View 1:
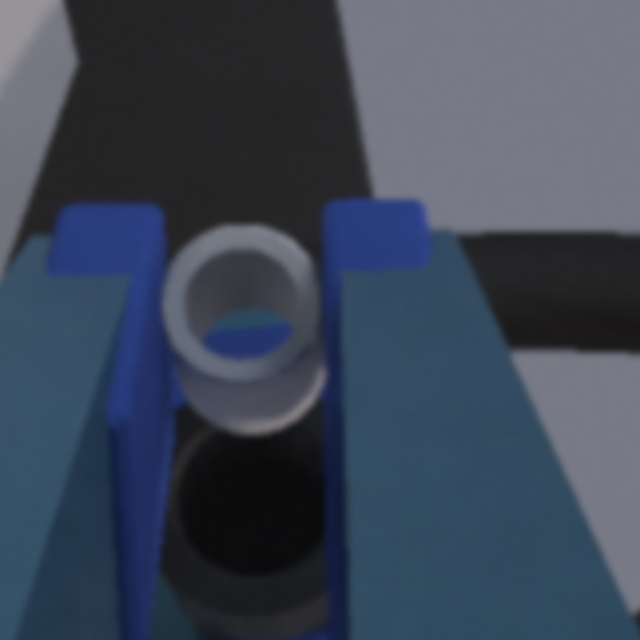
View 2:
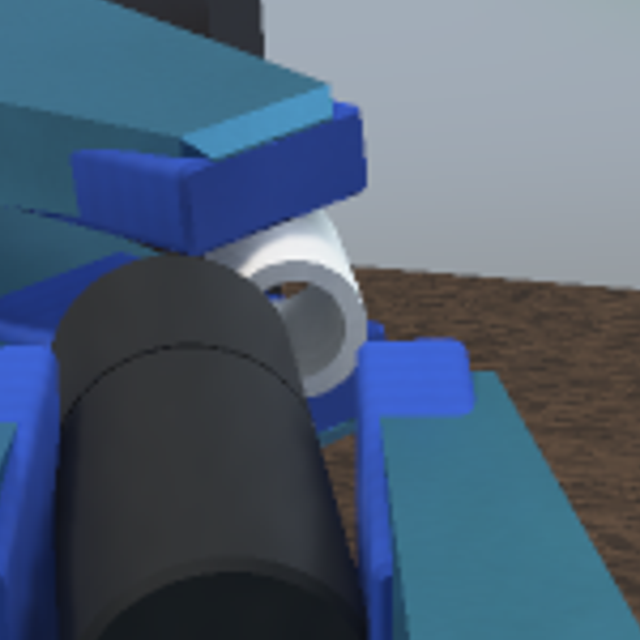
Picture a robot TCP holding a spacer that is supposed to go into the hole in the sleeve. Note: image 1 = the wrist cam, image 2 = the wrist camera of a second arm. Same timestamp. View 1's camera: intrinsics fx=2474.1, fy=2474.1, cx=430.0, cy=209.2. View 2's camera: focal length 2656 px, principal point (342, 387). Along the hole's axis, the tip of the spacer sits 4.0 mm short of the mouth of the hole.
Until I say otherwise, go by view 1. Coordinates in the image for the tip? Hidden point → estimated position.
(251, 359)
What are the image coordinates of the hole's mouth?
(254, 496)
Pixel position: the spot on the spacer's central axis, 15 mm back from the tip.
(241, 304)
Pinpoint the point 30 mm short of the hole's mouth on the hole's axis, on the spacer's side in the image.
(233, 407)
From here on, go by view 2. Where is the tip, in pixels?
(294, 330)
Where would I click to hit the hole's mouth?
(171, 371)
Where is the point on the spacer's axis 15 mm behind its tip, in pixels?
(272, 256)
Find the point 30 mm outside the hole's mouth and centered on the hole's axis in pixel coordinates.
(147, 224)
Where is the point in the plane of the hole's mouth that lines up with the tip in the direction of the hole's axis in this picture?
(300, 352)
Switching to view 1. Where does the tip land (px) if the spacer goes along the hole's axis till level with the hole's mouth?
(253, 372)
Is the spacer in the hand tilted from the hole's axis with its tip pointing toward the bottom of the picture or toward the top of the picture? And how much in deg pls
0°
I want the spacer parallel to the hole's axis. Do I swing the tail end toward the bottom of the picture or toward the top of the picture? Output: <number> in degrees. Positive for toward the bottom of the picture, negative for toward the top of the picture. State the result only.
0
